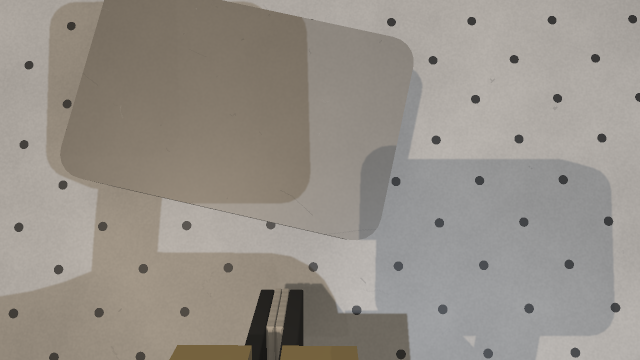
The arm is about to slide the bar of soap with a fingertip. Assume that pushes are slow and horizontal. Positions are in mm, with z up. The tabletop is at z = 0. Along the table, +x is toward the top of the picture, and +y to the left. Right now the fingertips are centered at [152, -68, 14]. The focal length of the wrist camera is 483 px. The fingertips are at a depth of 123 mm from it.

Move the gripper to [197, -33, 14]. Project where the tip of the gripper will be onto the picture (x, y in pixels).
[154, 150]

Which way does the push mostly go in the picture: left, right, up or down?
up

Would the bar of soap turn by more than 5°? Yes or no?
Yes
